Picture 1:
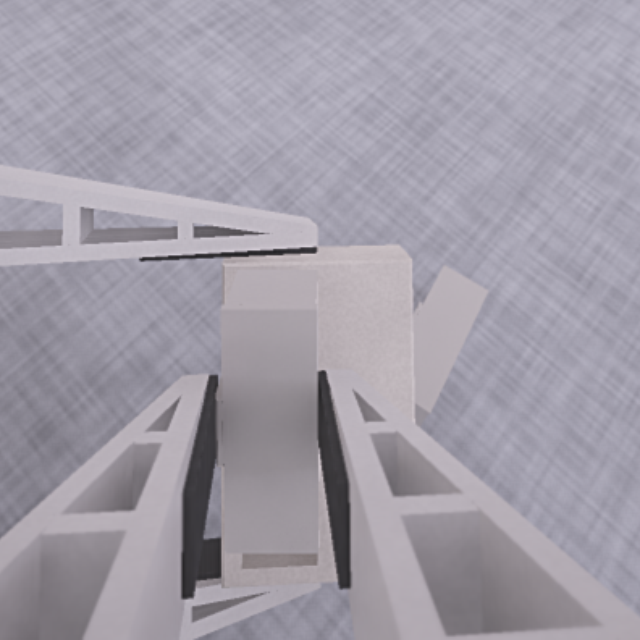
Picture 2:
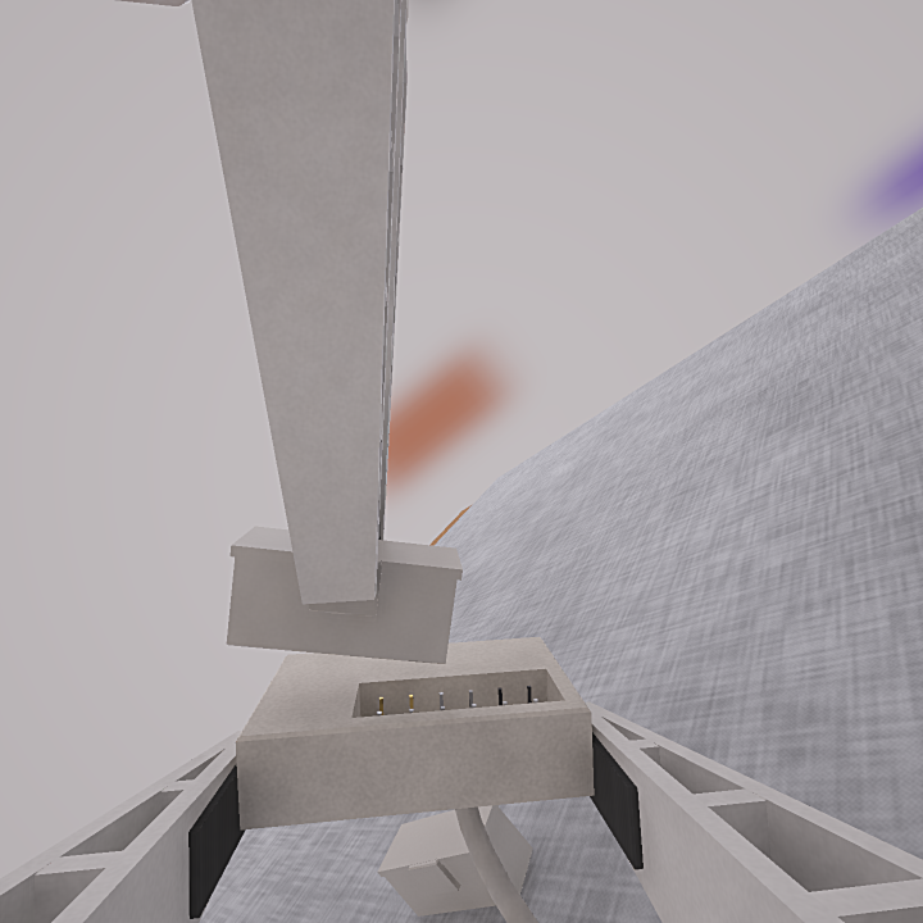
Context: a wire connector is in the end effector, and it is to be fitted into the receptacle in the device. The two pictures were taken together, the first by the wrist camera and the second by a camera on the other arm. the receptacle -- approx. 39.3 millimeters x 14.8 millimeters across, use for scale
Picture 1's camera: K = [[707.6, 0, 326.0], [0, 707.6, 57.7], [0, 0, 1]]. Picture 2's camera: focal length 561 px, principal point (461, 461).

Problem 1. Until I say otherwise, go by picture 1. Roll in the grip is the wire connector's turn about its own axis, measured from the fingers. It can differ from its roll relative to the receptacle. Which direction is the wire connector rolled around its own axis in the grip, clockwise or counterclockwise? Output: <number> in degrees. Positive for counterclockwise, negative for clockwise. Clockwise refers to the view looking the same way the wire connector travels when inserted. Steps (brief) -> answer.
Across its leading end, its midline runs from (239, 372) to (318, 372)
Square in the fingers, that would run from (239, 372) to (318, 372)
So it's rolled about 0°
Answer: 0
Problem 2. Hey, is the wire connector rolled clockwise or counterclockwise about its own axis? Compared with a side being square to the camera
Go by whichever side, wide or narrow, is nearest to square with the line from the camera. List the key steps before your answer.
Across its leading end, its midline runs from (239, 372) to (318, 372)
Square to the camera, that would run from (239, 367) to (318, 377)
So it's rolled about 8° counterclockwise
Answer: Counterclockwise
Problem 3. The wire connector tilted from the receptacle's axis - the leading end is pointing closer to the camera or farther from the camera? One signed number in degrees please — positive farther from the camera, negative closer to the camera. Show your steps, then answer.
If it were straight, the wire connector would be seen about 19° from end-on
It's seen about 29° from end-on
Its back end leans 29 - 19 = 10° farther from the camera, so its leading end points closer to the camera
Answer: -10
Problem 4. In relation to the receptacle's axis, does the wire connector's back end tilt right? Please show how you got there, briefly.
Leading end at (278, 372)
10 mm back along its center line: (274, 403)
If it were straight, that would be at (278, 393)
The difference has a component of 4.4 px left
At about 5.93 px/mm, that's 4.4 / 5.93 = 0.7 mm
Its back end leans asin(0.7 / 10) = 4° that way, so its leading end points right
Answer: No
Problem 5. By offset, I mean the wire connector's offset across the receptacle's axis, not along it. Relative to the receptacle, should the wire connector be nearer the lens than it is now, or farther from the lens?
Farther
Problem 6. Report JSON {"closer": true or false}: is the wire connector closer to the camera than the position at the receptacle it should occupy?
{"closer": true}
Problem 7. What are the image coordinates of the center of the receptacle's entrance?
(279, 462)
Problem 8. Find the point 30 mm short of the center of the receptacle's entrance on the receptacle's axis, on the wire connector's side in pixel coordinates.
(279, 557)
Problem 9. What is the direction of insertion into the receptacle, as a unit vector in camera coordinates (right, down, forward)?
[-0.07, 0.08, 0.99]
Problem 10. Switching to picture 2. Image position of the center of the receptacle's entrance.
(456, 691)
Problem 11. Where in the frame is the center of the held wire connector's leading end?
(342, 638)
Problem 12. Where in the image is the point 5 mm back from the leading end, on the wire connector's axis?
(345, 613)
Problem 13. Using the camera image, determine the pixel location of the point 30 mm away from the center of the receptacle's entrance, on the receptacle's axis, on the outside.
(450, 539)
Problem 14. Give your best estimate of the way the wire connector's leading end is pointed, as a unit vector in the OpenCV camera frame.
[-0.13, 0.99, 0.09]
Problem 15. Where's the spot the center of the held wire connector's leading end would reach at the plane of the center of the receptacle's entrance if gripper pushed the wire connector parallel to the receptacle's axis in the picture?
(345, 700)
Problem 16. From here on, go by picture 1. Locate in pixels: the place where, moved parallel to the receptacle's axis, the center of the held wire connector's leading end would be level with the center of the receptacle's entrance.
(278, 350)
